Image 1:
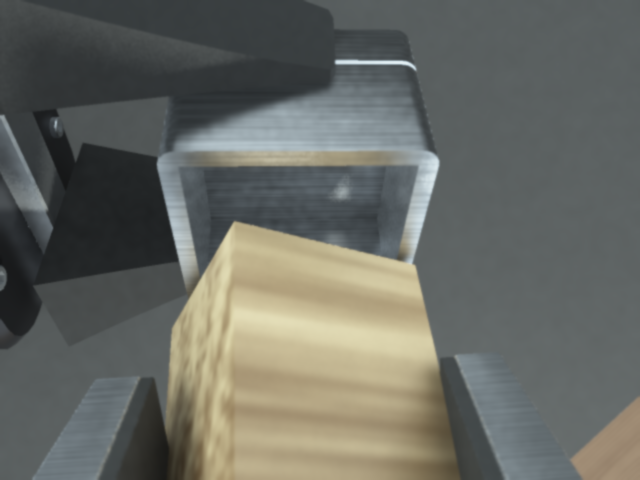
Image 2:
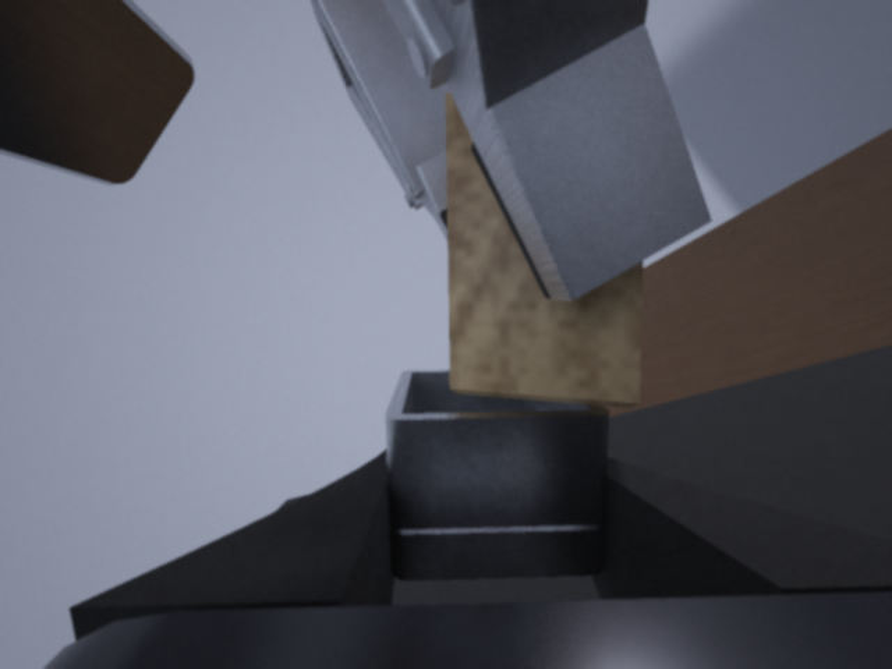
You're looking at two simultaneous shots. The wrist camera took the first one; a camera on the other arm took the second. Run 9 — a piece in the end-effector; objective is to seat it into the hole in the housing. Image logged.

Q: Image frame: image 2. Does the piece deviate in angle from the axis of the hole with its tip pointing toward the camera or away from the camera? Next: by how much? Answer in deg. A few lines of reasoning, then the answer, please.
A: If it were straight, the piece would be seen about 76° from end-on
It's seen about 78° from end-on
Its rear end leans 78 - 76 = 2° away from the camera, so its tip points toward the camera
So: Toward, 2 deg
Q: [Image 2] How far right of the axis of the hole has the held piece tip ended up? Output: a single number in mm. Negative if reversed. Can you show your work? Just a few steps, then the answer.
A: Tip at [546, 383], hole at [483, 387]
Gap along the axis ≈ 1.0 mm
Pushed straight in, it lands at [546, 388]
Its miss has a component of 62.9 px right
Scale that way ≈ 4.39 px/mm
Offset = 62.9 / 4.39 = 14.3 mm
So: 14.3
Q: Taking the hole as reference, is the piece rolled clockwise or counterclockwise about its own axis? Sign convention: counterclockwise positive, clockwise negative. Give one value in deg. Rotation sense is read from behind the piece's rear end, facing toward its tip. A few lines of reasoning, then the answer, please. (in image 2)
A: Across its tip, its midline runs from [479, 379] to [624, 388]
Matched to the hole, that would run from [477, 385] to [615, 382]
So it's rolled about 24° clockwise
So: -24
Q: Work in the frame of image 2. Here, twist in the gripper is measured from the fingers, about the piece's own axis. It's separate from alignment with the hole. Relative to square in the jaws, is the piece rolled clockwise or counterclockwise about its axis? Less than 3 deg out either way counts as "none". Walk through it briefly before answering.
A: Across its tip, its midline runs from [479, 379] to [624, 388]
Square in the fingers, that would run from [478, 386] to [612, 381]
So it's rolled about 29° clockwise
So: Clockwise
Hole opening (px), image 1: [298, 241]
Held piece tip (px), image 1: [288, 292]
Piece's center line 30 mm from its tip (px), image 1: [299, 451]
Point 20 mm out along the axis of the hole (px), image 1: [302, 345]
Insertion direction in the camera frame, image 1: [-0.05, -0.78, 0.62]
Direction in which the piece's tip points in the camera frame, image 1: [-0.09, -0.78, 0.62]
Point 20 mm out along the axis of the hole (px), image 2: [483, 302]
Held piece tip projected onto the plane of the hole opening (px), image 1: [288, 288]
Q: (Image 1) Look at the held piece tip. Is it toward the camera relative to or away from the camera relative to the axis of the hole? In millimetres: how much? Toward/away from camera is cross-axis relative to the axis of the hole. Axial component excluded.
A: Away, 14.3 mm
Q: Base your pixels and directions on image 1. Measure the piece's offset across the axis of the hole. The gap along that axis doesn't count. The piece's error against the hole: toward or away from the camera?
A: Away
